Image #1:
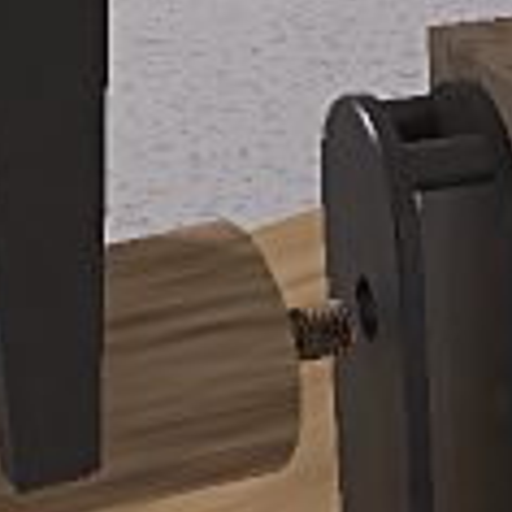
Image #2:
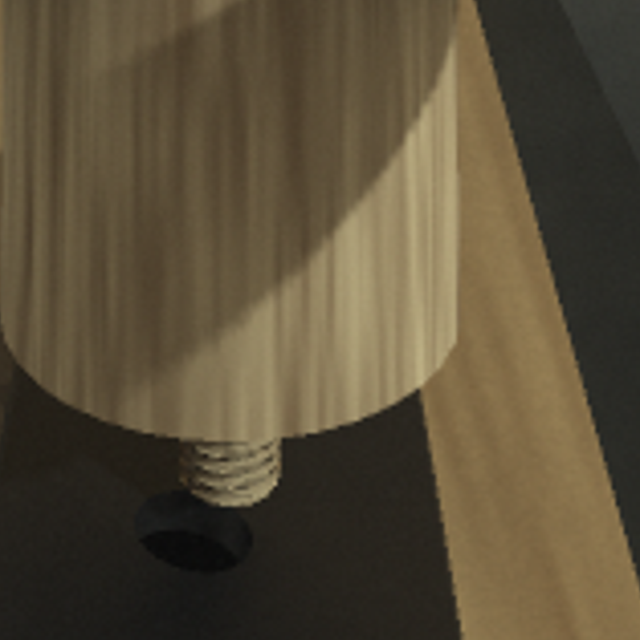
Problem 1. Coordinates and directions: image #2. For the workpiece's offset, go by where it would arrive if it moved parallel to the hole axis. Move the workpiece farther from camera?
No
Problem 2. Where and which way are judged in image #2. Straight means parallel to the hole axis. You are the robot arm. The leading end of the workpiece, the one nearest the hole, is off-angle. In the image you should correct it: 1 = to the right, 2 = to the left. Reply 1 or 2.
2
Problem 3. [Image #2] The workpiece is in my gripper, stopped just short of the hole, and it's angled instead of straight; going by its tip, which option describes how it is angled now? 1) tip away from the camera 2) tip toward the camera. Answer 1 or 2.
1
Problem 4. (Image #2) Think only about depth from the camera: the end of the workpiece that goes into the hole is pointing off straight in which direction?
Away from the camera
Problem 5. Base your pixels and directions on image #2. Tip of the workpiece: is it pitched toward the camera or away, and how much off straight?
Away, 1.8°
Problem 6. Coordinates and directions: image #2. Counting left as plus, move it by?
1.5 mm
